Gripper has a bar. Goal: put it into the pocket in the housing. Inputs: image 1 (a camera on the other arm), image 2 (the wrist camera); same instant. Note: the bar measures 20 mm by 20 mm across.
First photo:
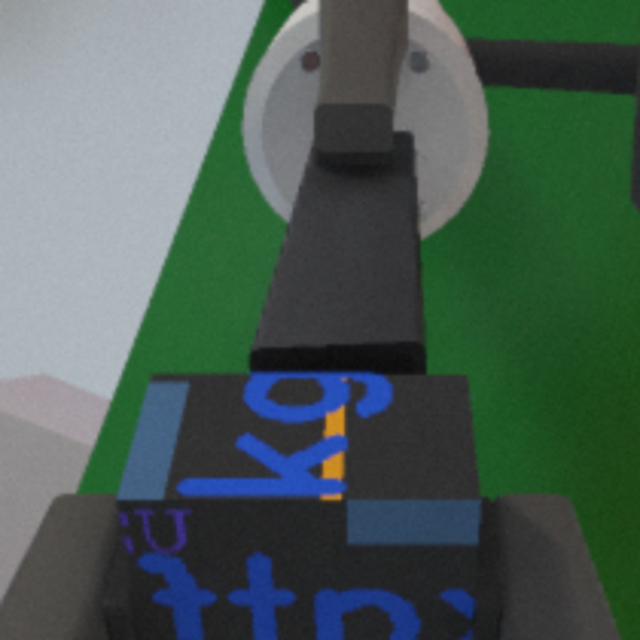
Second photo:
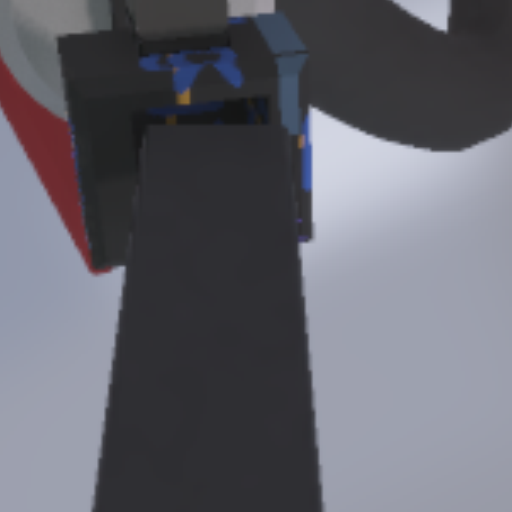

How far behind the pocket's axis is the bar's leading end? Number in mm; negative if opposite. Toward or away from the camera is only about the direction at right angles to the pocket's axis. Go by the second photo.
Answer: -2
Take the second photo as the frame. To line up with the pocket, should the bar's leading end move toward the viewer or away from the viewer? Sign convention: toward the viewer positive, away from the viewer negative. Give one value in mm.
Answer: -2
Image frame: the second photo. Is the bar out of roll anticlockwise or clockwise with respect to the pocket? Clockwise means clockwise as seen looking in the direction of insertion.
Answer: clockwise
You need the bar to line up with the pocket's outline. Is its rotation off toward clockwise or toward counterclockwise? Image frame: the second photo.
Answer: It's off toward clockwise.
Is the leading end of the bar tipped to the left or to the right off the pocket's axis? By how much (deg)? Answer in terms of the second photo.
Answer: right, 10 degrees
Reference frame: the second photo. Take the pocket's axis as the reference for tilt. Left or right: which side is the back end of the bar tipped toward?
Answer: Left
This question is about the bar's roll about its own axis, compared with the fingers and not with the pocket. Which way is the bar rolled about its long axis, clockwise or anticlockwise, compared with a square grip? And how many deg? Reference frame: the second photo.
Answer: clockwise, 3 degrees
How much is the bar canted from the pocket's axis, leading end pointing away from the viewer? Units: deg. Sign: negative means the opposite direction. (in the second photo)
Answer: +4
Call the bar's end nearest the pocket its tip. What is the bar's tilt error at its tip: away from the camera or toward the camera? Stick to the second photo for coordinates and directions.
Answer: The tip is off by 4° away from the camera.
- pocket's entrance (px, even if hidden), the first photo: (320, 493)
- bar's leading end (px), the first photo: (342, 425)
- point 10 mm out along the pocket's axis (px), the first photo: (323, 437)
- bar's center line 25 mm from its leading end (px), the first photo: (350, 344)
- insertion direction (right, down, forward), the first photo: [0.01, 0.62, -0.79]
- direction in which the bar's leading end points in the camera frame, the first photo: [-0.01, 0.47, -0.88]
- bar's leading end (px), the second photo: (217, 192)
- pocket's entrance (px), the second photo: (205, 168)
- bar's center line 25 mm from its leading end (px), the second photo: (215, 277)
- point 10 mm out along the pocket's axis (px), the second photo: (216, 197)
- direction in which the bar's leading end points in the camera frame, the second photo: [-0.03, -0.62, 0.79]
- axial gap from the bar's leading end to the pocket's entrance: 13 mm
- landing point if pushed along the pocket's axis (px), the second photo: (203, 156)
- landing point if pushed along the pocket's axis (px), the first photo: (339, 495)
